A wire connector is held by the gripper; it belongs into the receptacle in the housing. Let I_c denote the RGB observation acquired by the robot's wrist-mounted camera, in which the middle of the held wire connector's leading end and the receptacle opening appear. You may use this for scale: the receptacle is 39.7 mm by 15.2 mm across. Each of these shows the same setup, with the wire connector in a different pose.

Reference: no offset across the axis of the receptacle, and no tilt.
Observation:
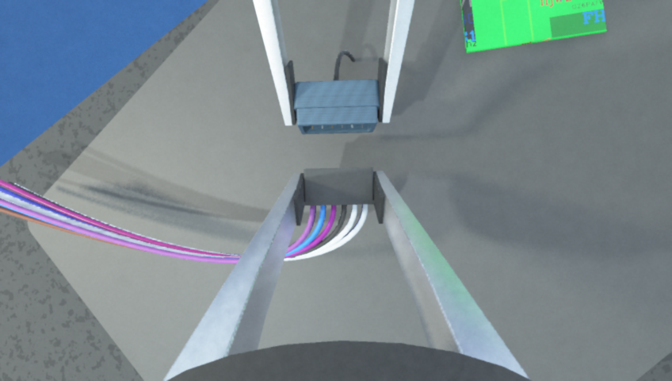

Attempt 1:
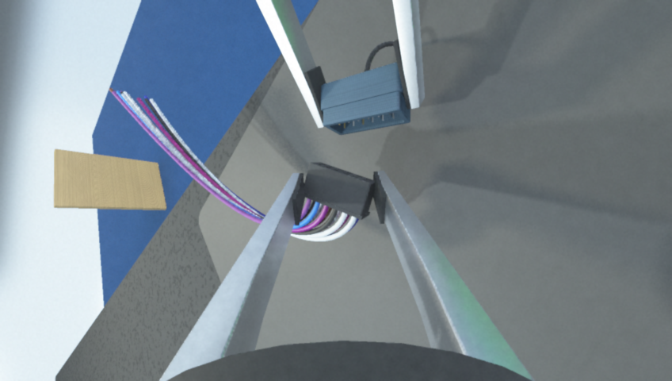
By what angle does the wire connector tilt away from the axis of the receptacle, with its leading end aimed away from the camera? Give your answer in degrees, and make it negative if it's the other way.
-19
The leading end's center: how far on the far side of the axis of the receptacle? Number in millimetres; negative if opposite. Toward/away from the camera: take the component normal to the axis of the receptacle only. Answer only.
7.8
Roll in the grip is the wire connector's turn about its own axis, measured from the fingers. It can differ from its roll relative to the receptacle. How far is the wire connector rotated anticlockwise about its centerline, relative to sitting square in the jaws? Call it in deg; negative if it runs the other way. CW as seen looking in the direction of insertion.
25
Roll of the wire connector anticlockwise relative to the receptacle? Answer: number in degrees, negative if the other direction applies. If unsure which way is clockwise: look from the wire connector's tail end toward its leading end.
-9
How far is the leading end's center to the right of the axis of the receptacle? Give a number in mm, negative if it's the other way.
-12.4
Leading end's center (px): (343, 171)

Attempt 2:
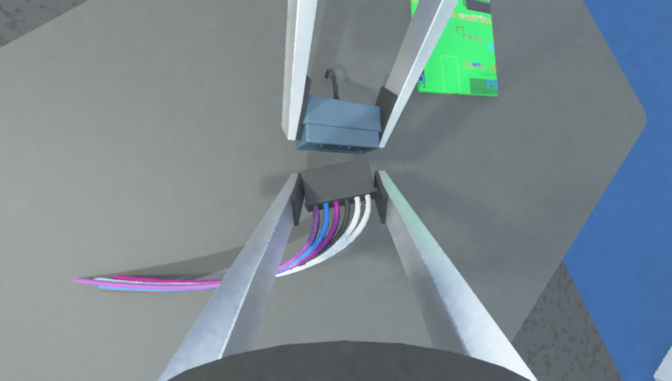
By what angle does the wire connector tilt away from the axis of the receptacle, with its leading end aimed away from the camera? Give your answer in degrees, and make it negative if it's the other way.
15
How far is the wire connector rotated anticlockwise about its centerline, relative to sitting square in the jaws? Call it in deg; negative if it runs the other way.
1
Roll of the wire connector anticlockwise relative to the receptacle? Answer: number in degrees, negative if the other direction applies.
26
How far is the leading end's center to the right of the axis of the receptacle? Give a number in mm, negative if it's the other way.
-2.2
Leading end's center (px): (334, 169)

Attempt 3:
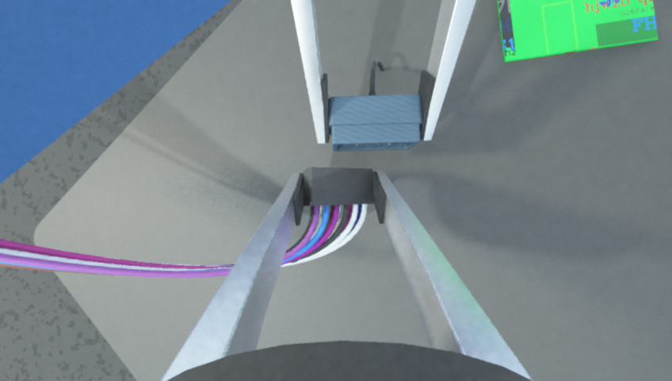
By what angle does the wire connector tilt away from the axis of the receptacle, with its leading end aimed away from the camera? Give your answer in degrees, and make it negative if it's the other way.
0
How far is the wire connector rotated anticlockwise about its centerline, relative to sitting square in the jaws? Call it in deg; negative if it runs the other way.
-24
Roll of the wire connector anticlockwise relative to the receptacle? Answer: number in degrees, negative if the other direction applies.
-24
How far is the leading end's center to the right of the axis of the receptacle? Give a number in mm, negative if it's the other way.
-20.3
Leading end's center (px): (338, 169)

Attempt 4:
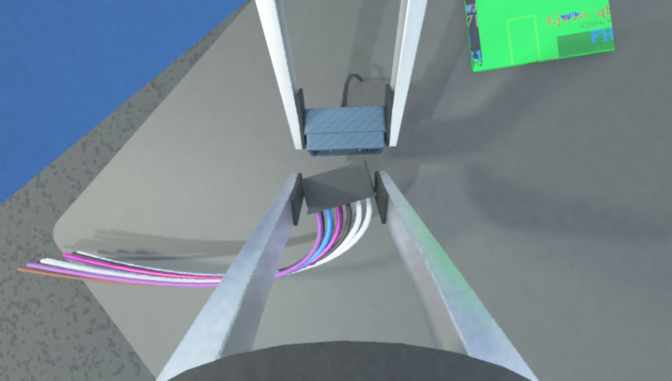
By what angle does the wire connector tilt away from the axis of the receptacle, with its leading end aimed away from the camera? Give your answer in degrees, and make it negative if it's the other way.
-3
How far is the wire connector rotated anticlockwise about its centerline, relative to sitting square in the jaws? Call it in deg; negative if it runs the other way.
9
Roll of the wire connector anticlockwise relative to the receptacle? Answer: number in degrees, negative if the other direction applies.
7
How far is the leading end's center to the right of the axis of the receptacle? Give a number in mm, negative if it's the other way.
-7.5
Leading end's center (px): (333, 170)
